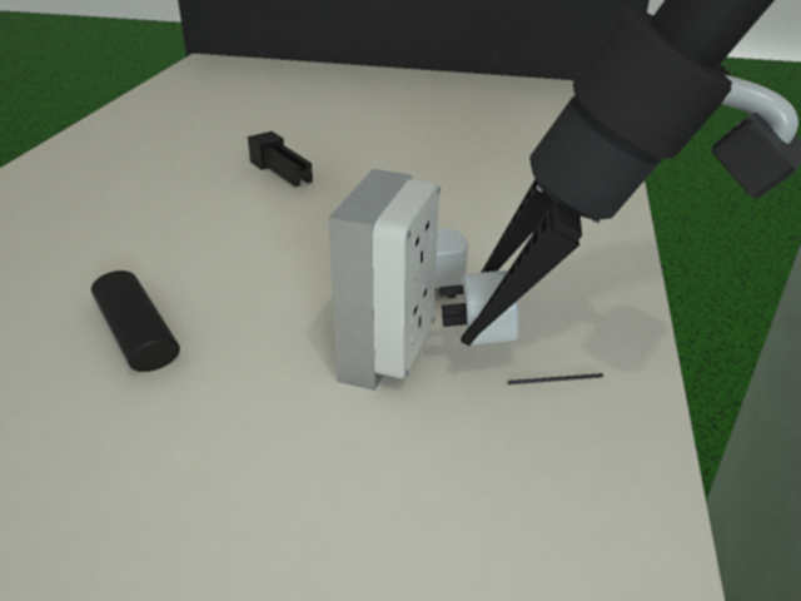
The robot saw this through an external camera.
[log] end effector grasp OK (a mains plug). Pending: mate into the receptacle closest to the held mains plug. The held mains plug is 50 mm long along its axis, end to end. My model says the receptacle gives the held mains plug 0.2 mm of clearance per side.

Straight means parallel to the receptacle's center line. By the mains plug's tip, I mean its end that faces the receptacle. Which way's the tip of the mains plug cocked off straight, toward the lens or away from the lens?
Toward
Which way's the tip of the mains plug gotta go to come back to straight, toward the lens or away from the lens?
Away
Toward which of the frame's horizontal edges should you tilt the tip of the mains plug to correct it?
Toward the top edge
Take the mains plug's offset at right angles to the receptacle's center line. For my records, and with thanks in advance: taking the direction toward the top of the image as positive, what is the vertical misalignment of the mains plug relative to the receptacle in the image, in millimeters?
+3.3 mm
